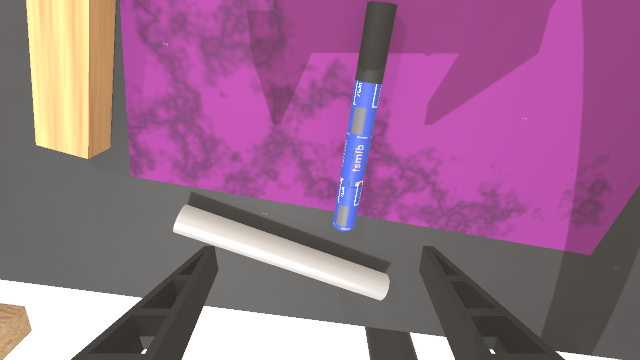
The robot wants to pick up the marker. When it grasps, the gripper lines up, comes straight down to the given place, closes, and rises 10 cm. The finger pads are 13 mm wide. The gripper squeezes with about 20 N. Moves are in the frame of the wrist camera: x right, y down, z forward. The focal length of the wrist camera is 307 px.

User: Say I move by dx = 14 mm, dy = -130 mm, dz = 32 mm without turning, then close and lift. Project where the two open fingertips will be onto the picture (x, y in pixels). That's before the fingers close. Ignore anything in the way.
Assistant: (262, 3) and (428, 4)

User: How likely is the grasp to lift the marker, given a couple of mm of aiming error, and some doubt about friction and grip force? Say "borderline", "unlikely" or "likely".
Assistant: likely
